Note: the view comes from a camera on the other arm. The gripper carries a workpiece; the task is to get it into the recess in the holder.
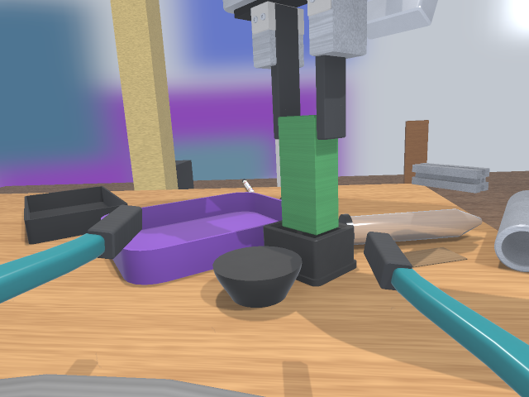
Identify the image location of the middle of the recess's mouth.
(307, 226)
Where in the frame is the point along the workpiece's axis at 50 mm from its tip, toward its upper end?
(308, 158)
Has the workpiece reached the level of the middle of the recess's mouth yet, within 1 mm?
Yes
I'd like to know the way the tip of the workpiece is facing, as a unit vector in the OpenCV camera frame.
[0.05, 0.98, 0.21]
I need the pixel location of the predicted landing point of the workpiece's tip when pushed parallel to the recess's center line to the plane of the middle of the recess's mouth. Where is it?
(309, 227)
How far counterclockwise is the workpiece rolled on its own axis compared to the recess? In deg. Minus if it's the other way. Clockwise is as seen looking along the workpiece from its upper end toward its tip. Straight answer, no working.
0.0
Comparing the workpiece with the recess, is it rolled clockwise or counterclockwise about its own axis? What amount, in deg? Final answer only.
0.0 degrees
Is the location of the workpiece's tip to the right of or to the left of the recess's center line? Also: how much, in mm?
Right, 1.7 mm
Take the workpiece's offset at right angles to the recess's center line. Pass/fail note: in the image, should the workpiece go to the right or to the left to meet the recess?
To the left
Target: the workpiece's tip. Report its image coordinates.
(309, 227)
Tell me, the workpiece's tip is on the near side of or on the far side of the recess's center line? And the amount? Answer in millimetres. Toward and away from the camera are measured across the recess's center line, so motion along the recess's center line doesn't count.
Unclear from this view: somewhere between 8.0 mm to the near side and 3.0 mm to the far side. I'd look again from closer, or from another side.
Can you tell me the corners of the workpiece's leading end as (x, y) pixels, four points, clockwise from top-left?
(283, 226), (304, 220), (337, 227), (316, 235)
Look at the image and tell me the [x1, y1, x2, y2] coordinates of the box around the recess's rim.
[273, 217, 343, 236]
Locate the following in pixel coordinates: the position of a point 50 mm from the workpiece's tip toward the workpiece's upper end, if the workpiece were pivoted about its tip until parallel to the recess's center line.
(308, 158)
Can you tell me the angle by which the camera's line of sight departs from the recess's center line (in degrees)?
73.2 degrees
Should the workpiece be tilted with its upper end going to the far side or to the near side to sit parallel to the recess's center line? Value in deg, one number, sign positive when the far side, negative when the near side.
0.0
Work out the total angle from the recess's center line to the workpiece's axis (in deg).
0.0 degrees
